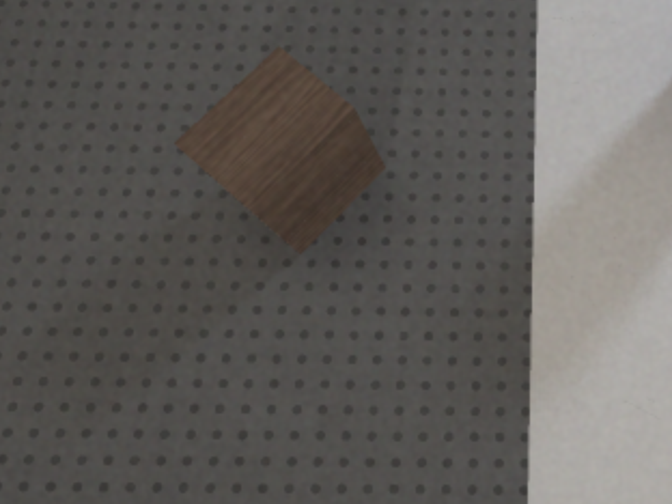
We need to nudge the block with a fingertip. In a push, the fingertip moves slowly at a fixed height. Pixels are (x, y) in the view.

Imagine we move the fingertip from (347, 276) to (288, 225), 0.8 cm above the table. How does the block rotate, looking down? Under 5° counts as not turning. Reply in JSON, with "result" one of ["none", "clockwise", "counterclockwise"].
{"result": "clockwise"}
